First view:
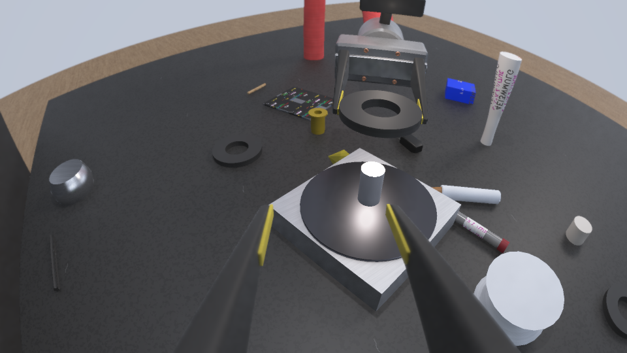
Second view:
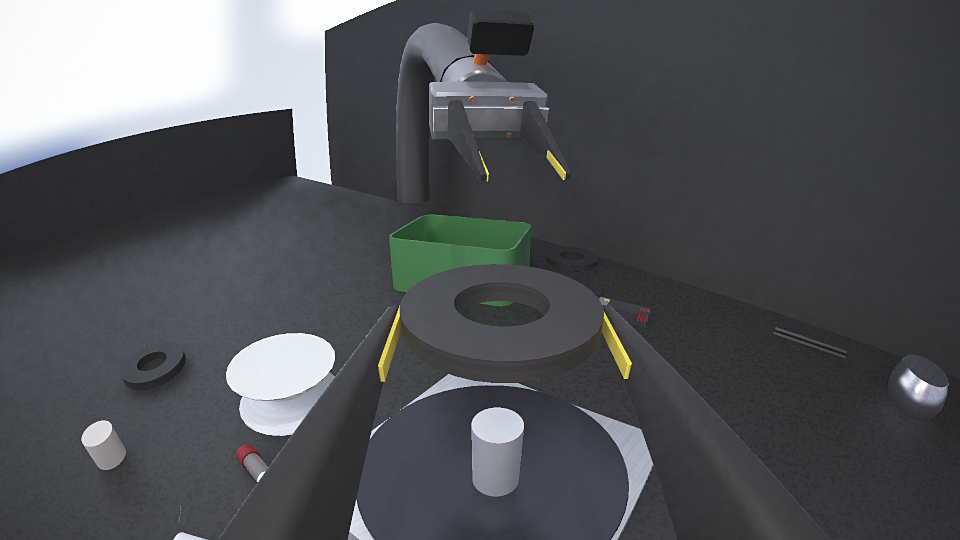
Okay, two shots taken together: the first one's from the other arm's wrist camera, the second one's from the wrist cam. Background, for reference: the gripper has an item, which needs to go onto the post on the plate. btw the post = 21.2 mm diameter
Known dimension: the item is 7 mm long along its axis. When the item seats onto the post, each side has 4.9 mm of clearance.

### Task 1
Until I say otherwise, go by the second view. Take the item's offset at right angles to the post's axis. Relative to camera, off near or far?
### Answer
Near

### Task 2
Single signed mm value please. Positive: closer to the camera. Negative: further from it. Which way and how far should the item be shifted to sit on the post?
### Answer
-4.0
